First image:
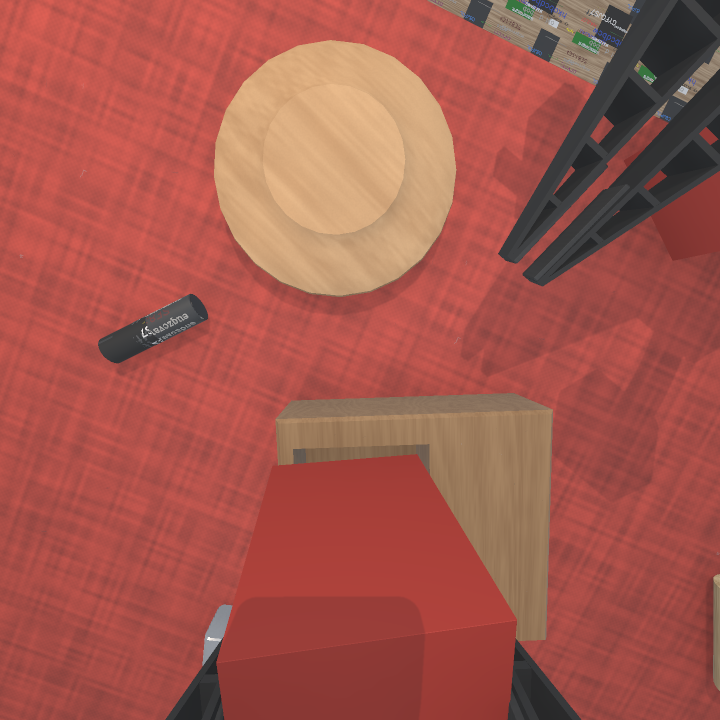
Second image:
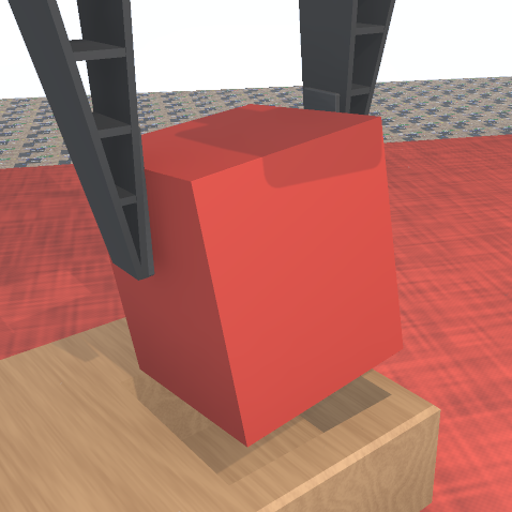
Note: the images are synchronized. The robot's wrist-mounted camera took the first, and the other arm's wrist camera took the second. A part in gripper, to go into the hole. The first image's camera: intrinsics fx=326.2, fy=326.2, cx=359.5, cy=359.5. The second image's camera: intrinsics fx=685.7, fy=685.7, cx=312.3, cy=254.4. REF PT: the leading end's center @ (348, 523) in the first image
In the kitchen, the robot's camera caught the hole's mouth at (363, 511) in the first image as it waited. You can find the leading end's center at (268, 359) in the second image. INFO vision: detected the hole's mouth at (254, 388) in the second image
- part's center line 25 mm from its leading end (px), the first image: (354, 573)
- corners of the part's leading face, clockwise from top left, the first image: (272, 465), (417, 454), (415, 574), (283, 590)
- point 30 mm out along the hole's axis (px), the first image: (365, 560)
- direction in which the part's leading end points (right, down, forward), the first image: [-0.12, -0.19, 0.97]
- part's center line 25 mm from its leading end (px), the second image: (254, 285)
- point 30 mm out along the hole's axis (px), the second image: (250, 299)
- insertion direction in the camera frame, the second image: [0.00, 0.92, 0.40]
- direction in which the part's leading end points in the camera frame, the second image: [0.13, 0.91, 0.39]
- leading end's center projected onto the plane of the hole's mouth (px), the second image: (269, 379)
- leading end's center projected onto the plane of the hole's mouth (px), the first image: (349, 513)

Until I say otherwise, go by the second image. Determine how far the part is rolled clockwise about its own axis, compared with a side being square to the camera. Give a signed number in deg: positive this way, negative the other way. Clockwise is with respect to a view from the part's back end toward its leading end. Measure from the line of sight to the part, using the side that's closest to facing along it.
-32.0

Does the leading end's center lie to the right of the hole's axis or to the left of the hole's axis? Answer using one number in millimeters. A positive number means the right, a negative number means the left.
5

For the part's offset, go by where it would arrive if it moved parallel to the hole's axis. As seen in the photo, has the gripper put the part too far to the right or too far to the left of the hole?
It has put it too far to the right.

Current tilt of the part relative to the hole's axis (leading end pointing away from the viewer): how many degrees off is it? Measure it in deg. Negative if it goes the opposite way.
-1.2

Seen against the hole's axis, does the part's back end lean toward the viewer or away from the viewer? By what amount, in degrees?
1.2° away

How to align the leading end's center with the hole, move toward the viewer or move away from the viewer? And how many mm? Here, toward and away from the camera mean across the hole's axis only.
4 mm toward

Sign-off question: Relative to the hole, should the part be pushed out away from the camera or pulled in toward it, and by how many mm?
In toward the camera, 4 mm
